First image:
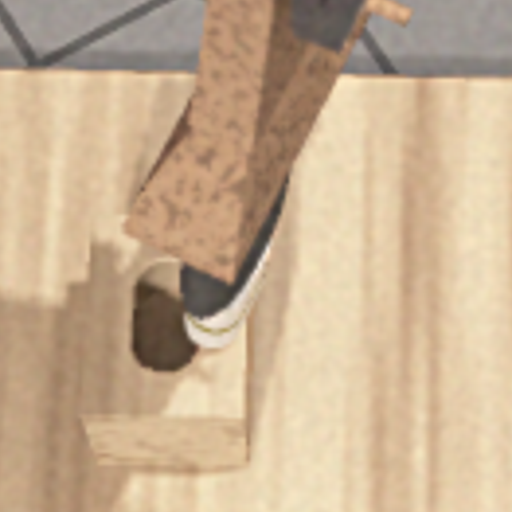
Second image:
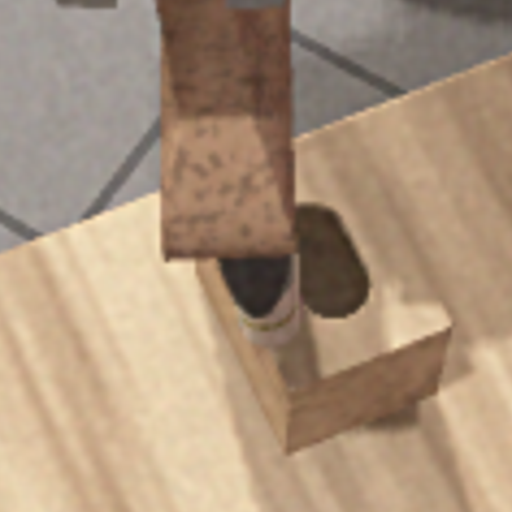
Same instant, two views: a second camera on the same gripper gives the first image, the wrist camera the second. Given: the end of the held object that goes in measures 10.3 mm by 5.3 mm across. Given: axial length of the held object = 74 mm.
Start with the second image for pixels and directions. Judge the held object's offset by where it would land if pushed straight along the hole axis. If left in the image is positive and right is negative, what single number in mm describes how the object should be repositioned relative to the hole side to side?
-4 mm
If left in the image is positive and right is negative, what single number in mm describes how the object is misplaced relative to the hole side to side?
+4 mm
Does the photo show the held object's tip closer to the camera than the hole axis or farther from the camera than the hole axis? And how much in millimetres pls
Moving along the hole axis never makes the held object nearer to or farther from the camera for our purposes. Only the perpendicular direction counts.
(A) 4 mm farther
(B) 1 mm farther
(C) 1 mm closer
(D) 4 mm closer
D
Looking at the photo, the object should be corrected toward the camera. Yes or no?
No
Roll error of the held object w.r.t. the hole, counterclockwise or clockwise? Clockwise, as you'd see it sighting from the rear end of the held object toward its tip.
clockwise
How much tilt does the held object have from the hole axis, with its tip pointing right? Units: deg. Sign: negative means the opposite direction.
+6
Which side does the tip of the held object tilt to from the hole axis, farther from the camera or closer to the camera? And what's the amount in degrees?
3 degrees farther
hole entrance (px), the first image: [166, 314]
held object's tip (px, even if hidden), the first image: [224, 301]
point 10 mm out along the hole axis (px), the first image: [157, 271]
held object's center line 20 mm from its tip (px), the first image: [237, 208]
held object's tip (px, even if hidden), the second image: [269, 293]
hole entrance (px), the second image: [321, 260]
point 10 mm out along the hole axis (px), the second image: [326, 204]
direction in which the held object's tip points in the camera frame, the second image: [0.11, 0.28, 0.95]
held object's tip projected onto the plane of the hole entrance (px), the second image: [269, 295]
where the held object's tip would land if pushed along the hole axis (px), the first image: [224, 303]
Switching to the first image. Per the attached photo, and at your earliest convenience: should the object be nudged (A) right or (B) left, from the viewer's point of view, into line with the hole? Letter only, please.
B
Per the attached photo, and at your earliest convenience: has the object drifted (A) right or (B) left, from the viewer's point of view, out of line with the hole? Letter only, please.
A
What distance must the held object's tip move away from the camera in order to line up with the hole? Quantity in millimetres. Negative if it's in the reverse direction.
0
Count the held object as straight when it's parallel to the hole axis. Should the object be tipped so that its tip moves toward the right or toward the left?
Its tip should move toward the right.
